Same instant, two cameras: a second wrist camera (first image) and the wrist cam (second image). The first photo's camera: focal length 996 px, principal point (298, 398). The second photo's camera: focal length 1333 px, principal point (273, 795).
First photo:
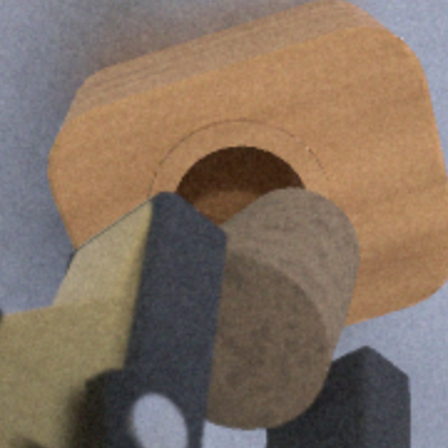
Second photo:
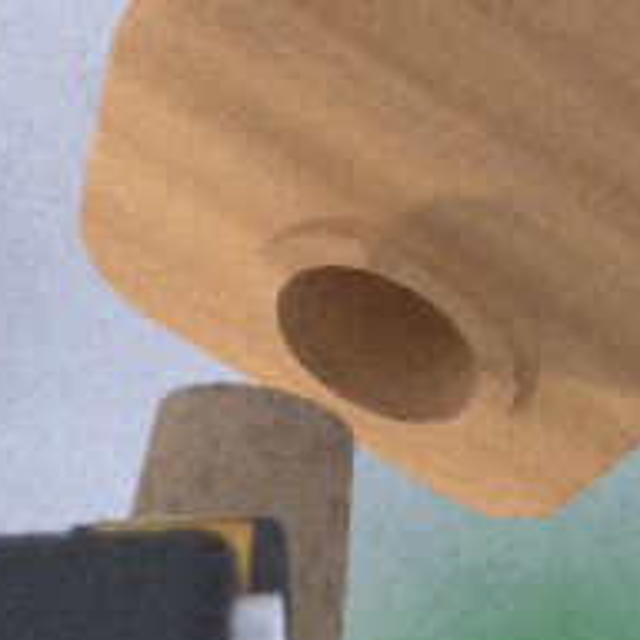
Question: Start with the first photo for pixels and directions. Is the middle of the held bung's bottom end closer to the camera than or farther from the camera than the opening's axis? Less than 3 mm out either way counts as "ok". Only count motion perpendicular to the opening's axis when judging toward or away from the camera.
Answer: ok
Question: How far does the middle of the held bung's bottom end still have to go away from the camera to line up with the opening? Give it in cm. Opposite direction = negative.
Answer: -0.16
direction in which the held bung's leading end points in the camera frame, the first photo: [0.23, -0.47, 0.85]
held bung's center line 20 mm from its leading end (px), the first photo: (245, 327)
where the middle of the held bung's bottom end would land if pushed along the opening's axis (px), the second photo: (325, 300)
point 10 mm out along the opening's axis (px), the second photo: (318, 458)
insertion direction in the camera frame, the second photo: [0.43, -0.87, 0.26]
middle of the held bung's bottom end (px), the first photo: (296, 251)
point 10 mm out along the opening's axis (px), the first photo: (246, 244)
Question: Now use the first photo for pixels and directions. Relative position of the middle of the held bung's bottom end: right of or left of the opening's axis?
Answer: right
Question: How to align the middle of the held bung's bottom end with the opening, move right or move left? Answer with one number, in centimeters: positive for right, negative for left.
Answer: -0.51
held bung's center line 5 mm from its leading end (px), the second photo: (245, 495)
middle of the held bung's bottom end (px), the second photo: (256, 426)
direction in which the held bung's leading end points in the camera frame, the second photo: [0.15, -0.98, 0.12]
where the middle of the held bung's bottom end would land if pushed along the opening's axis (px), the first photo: (286, 218)
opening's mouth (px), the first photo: (241, 215)
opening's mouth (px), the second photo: (376, 349)
